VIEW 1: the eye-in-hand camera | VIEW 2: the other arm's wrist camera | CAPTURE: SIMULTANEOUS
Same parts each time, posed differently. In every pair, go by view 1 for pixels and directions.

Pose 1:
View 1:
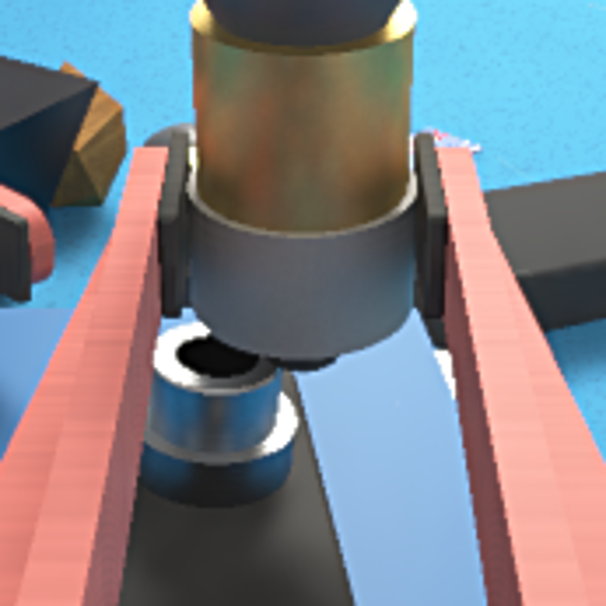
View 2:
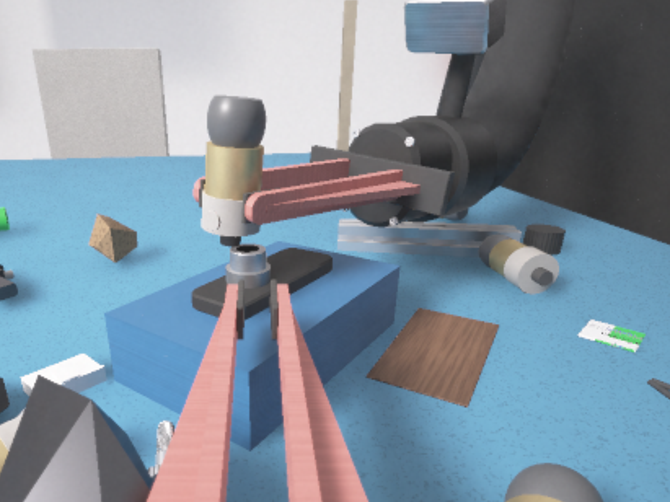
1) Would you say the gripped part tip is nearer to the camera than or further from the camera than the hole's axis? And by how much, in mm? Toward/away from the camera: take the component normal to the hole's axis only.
1.4 mm further

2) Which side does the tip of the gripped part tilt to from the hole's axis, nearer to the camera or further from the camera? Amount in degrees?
3° further
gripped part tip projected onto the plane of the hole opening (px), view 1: (302, 355)

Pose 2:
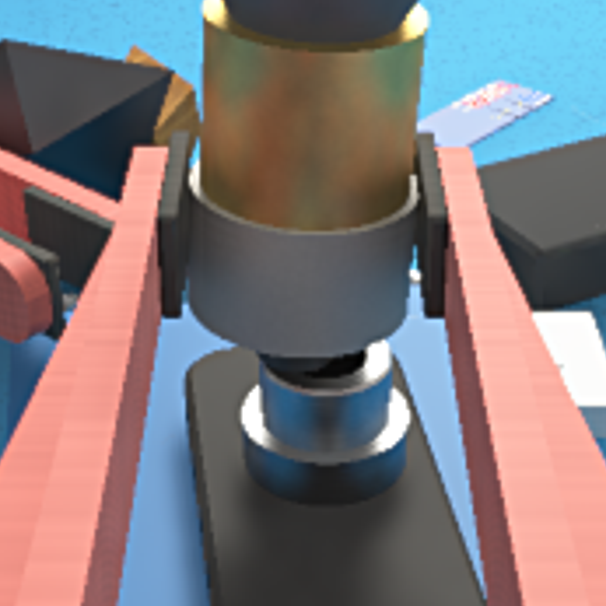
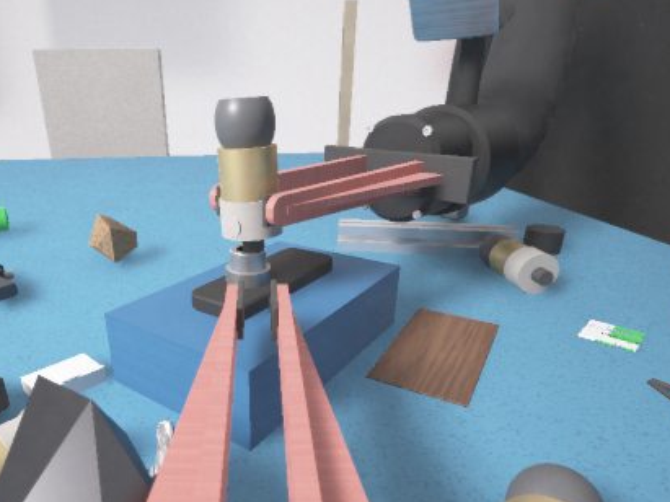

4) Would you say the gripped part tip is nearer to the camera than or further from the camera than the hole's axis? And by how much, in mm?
0.0 mm

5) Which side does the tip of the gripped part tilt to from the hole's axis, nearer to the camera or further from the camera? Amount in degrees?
1° nearer
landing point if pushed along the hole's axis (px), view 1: (294, 354)
